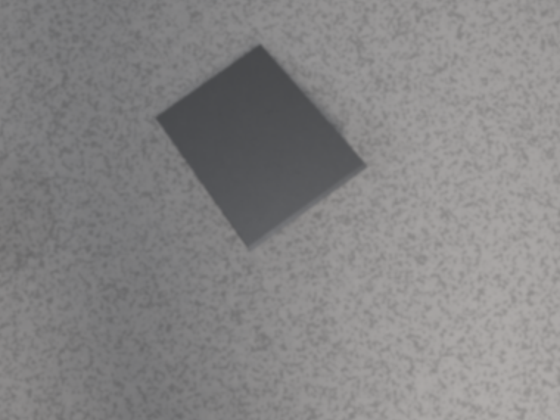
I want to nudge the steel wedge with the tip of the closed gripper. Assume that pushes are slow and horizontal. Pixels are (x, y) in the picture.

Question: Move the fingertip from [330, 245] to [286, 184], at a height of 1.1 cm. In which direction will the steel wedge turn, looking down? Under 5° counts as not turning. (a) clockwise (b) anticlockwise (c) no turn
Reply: c
